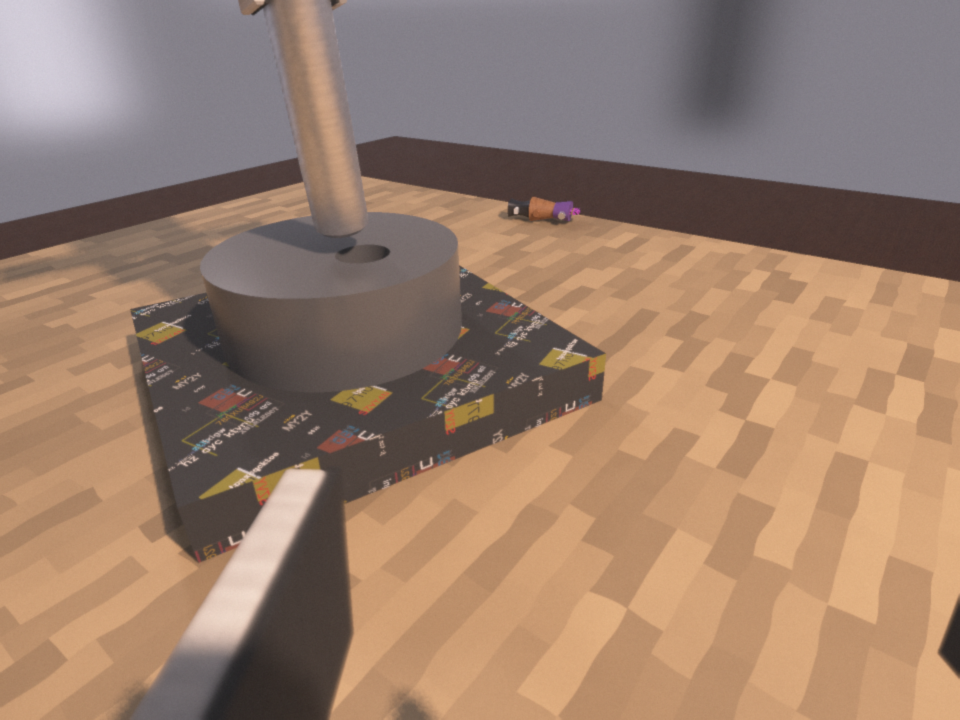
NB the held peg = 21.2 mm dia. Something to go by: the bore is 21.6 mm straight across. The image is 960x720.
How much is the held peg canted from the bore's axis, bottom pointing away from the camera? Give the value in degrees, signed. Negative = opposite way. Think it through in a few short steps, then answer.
If it were straight, the held peg would be seen about 73° from end-on
It's seen about 66° from end-on
Its upper end leans 73 - 66 = 7° towards the camera, so its bottom points away from the camera
Final answer: 7
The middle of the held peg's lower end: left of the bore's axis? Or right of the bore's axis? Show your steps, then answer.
Bottom at (342, 228), bore at (362, 253)
Gap along the axis ≈ 8.8 mm
Pushed straight in, it lands at (345, 249)
Its miss has a component of 16.4 px left
Scale that way ≈ 2.55 px/mm
Offset = 16.4 / 2.55 = 6.4 mm
Final answer: Left
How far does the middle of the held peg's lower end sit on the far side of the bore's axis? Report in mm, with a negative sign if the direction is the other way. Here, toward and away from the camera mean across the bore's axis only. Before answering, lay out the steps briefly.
Bottom at (342, 228), bore at (362, 253)
Gap along the axis ≈ 8.8 mm
Pushed straight in, it lands at (345, 249)
Its miss has a component of 5.9 px away from the camera
Scale that way ≈ 0.83 px/mm
Offset = 5.9 / 0.83 = 7.1 mm
Final answer: 7.1
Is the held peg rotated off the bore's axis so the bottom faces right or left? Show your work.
Bottom at (342, 228)
50 mm back along its center line: (315, 93)
If it were straight, that would be at (322, 90)
The difference has a component of 8.0 px left
At about 2.94 px/mm, that's 8.0 / 2.94 = 2.7 mm
Its upper end leans asin(2.7 / 50) = 3° that way, so its bottom points right
Final answer: Right
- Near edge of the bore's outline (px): (364, 263)
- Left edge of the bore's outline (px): (334, 256)
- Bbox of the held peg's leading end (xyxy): [320, 218, 364, 238]
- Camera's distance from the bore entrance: 24.4 cm
